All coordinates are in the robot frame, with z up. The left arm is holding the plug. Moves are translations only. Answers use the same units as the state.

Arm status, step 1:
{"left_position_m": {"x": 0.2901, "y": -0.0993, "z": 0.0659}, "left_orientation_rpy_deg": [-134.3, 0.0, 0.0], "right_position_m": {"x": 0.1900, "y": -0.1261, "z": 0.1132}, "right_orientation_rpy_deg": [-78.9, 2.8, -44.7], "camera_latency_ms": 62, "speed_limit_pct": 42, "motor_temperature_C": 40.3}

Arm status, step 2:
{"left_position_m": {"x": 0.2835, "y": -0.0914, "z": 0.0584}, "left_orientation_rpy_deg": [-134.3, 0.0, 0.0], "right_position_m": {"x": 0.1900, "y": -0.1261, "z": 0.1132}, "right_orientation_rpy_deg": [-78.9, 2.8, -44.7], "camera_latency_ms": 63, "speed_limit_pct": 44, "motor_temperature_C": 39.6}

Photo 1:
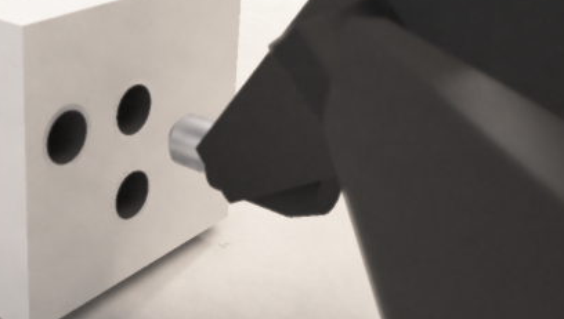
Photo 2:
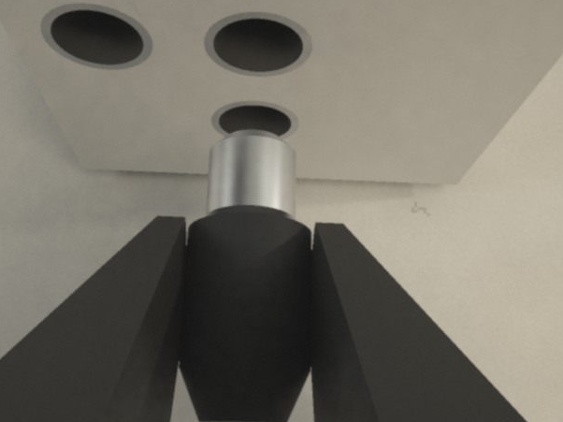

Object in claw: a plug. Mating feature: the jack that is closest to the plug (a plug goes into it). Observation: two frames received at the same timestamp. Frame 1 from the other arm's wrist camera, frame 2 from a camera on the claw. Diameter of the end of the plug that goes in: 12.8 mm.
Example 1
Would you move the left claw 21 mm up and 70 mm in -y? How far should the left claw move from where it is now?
{"x": 0.0000, "y": -0.0700, "z": 0.0210}
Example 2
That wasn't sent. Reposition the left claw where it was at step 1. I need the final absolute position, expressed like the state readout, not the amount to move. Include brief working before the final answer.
Now at {"x": 0.2835, "y": -0.0914, "z": 0.0584}
Move by {"x": 0.0066, "y": -0.0079, "z": 0.0075}
x: 0.2835 + 0.0066 = 0.2901
y: -0.0914 - 0.0079 = -0.0993
z: 0.0584 + 0.0075 = 0.0659
Final answer: {"x": 0.2901, "y": -0.0993, "z": 0.0659}
